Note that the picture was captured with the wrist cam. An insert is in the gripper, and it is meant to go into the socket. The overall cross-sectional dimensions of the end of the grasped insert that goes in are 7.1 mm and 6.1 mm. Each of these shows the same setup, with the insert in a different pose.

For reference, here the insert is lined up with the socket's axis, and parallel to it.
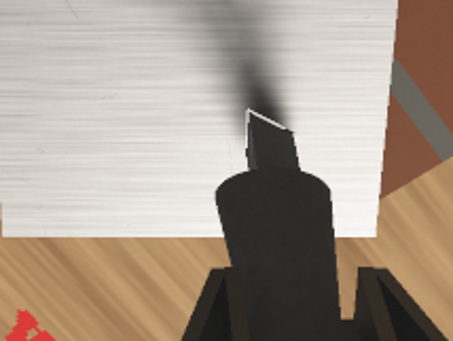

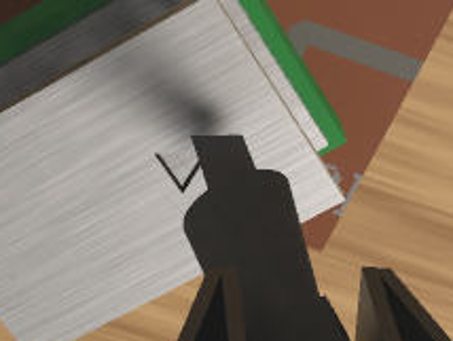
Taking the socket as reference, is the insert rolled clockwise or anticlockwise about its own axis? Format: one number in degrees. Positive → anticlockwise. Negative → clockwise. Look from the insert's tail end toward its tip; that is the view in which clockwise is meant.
-4.1

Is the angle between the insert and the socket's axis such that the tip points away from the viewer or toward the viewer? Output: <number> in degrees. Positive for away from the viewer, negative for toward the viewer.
1.6

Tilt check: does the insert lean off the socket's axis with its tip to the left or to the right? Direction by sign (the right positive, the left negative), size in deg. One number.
-5.8
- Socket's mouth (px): (182, 166)
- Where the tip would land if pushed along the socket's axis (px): (214, 141)
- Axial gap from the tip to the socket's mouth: 1.8 mm

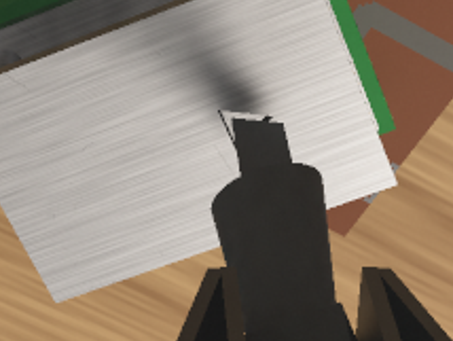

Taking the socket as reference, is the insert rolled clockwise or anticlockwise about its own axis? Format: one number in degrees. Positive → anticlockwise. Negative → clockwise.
-0.2

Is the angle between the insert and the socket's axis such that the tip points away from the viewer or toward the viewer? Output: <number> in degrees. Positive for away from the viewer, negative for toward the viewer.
-0.3

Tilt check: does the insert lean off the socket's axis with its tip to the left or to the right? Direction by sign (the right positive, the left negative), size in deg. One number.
-1.1
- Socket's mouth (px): (243, 127)
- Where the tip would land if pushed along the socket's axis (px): (253, 125)
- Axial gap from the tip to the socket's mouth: 1.9 mm
